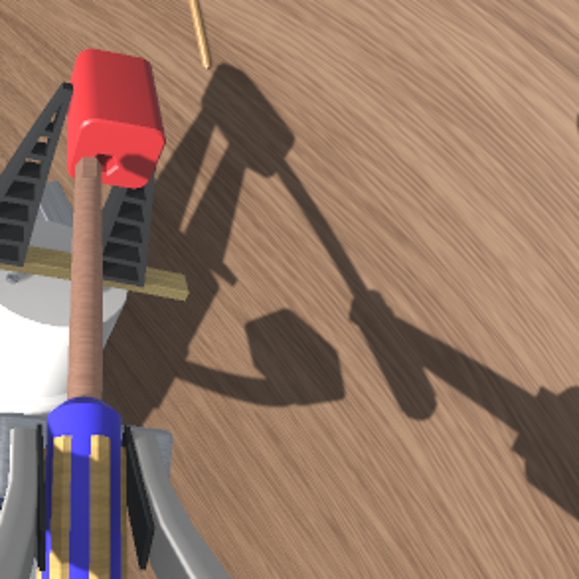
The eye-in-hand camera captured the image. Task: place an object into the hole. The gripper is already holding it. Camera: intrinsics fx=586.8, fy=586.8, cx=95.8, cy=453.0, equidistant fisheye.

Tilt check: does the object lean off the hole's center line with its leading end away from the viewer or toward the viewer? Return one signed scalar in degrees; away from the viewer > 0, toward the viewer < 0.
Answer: +1

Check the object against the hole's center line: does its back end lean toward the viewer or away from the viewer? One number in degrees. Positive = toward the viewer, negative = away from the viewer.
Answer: +1

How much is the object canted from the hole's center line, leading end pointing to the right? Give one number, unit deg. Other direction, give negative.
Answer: +2

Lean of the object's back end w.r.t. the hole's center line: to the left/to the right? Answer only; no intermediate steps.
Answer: Left

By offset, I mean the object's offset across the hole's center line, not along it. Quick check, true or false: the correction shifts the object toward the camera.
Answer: False

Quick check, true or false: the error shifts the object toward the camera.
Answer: True

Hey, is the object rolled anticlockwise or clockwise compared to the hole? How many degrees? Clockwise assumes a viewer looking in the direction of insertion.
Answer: Anticlockwise, 9 degrees

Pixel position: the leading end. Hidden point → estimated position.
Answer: (88, 164)

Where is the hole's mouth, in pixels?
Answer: (103, 164)

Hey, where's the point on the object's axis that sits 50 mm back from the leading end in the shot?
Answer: (86, 301)

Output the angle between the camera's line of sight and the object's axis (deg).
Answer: 40 degrees

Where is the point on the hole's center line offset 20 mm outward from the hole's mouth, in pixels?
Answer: (106, 209)

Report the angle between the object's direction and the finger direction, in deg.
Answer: 31 degrees

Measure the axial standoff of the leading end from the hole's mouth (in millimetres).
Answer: 10.3 mm

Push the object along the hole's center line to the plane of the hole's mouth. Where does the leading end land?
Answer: (88, 143)
